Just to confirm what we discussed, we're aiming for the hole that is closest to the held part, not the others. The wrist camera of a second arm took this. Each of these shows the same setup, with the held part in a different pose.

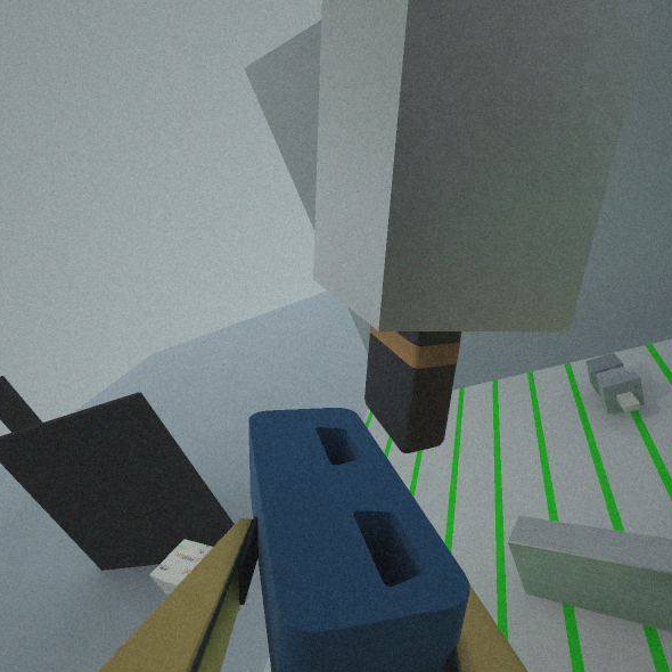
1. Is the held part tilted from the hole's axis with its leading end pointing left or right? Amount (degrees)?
0°
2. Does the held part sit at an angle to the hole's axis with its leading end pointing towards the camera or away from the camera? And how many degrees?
0°
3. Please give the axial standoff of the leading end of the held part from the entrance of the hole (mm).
25

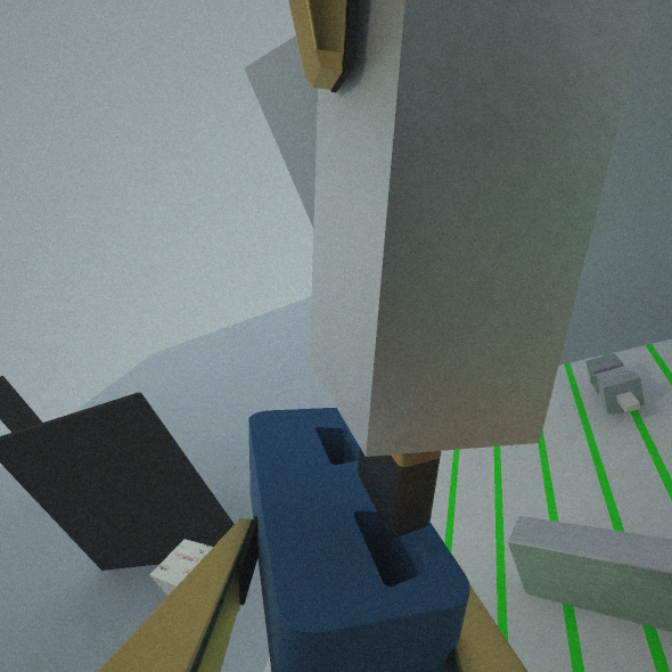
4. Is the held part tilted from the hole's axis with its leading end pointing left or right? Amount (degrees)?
0°
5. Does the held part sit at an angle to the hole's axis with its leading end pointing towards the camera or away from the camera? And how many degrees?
0°
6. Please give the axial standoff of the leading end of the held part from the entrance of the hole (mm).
9
